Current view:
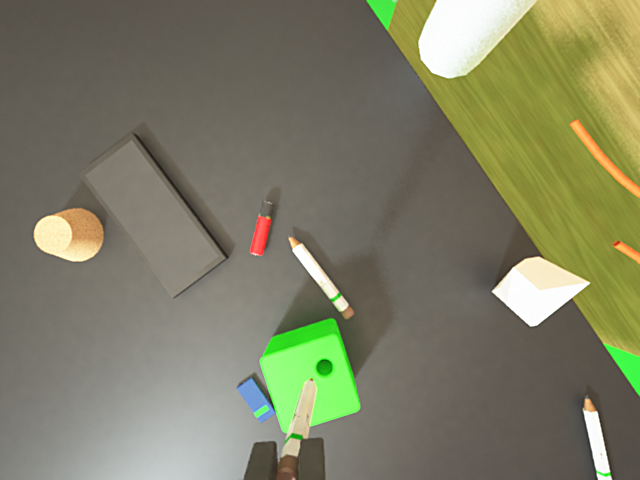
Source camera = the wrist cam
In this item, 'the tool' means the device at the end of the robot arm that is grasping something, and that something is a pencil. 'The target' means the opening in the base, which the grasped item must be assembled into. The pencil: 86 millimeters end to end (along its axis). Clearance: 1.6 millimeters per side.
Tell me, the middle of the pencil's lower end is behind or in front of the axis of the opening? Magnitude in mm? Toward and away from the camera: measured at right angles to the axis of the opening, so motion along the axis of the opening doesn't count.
in front, 1.8 mm
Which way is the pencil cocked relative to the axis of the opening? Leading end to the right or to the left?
right
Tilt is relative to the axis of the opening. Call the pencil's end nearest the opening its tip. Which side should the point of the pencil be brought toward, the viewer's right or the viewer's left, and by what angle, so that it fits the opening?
The viewer's left, 5°
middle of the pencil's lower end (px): (312, 377)
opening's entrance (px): (324, 367)
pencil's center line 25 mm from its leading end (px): (307, 397)
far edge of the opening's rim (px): (324, 376)
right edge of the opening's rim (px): (333, 368)
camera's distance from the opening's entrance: 23.9 cm
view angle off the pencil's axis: 25°
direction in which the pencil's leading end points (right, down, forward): [0.09, -0.01, 1.00]
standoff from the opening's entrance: 19.9 mm
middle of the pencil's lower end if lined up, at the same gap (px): (325, 380)
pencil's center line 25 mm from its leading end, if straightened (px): (310, 397)
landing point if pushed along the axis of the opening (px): (312, 365)
